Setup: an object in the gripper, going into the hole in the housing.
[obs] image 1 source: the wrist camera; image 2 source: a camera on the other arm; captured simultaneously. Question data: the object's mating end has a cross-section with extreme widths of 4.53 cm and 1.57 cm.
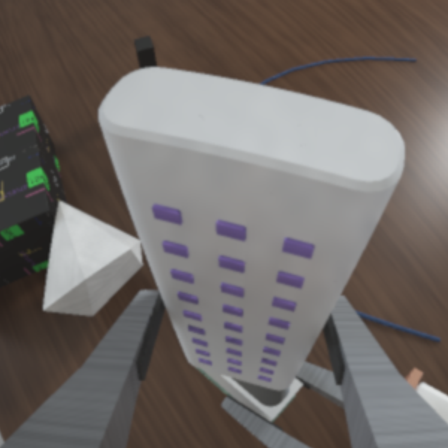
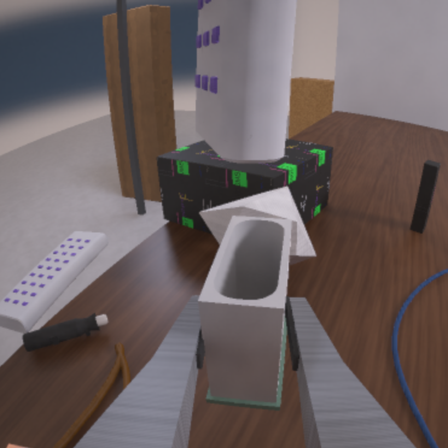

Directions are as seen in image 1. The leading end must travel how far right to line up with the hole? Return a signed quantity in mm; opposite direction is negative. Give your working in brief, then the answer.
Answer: Leading end at (240, 361), hole at (247, 367)
Gap along the axis ≈ 35.7 mm
Pushed straight in, it lands at (240, 376)
Its miss has a component of 7.0 px left
Scale that way ≈ 2.06 px/mm
Offset = 7.0 / 2.06 = 3.4 mm
So: 3.4
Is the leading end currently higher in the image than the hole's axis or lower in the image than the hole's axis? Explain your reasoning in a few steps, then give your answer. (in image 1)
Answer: Leading end at (240, 361), hole at (247, 367)
Gap along the axis ≈ 35.7 mm
Pushed straight in, it lands at (240, 376)
Its miss has a component of 9.5 px down in the image
Scale that way ≈ 2.01 px/mm
Offset = 9.5 / 2.01 = 4.7 mm
So: lower
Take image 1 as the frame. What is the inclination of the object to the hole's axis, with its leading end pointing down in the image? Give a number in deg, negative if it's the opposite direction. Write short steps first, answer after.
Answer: Leading end at (240, 361)
50 mm back along its center line: (241, 319)
If it were straight, that would be at (242, 326)
The difference has a component of 7.6 px up in the image
At about 3.19 px/mm, that's 7.6 / 3.19 = 2.4 mm
Its rear end leans asin(2.4 / 50) = 3° that way, so its leading end points down in the image
So: 3
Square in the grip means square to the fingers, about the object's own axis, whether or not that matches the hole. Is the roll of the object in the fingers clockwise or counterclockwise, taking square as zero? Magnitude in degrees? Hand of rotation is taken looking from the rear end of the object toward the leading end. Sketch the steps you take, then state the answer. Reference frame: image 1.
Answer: Across its leading end, its midline runs from (190, 346) to (292, 375)
Square in the fingers, that would run from (187, 359) to (293, 362)
So it's rolled about 15° clockwise
So: clockwise, 15°
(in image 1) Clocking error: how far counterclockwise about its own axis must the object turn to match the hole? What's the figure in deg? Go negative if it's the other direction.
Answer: -25
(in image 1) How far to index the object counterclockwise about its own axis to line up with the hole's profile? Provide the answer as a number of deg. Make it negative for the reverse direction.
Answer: -25
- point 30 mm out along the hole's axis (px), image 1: (248, 353)
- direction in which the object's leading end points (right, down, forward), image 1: [-0.06, 0.42, 0.91]
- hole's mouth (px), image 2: (253, 252)
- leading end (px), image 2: (233, 142)
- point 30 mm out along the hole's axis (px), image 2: (254, 162)
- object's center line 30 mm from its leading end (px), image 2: (238, 35)
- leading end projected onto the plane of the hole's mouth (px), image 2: (235, 252)
